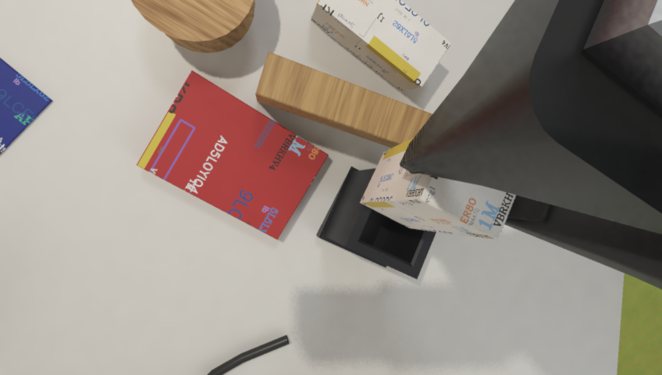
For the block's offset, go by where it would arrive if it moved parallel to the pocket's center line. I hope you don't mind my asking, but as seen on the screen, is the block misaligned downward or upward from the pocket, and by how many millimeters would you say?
Upward, 17.4 mm

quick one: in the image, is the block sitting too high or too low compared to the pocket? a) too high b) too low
a

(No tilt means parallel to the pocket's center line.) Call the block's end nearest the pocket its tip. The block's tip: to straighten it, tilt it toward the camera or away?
Toward, by 5°.

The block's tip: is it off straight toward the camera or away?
Away, by 5°.

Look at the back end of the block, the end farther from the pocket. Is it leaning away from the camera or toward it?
Toward it

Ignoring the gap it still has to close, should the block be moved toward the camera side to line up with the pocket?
No

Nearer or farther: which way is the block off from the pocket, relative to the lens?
Nearer

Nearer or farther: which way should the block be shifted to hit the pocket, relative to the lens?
Farther

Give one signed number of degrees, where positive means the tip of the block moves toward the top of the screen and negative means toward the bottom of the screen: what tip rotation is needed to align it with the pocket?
2

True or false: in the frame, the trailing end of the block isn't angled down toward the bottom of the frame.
True
